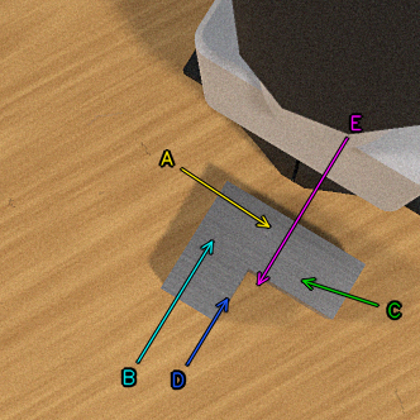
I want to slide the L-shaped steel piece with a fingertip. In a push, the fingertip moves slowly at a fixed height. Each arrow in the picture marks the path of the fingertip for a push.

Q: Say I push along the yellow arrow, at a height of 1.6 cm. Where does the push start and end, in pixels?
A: From [181, 169] to [268, 226]

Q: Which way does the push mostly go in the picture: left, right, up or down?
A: right

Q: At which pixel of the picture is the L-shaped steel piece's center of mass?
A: [258, 259]

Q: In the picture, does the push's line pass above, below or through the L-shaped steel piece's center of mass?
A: Above it

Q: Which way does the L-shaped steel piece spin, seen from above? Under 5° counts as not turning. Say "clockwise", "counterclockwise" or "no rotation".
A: clockwise
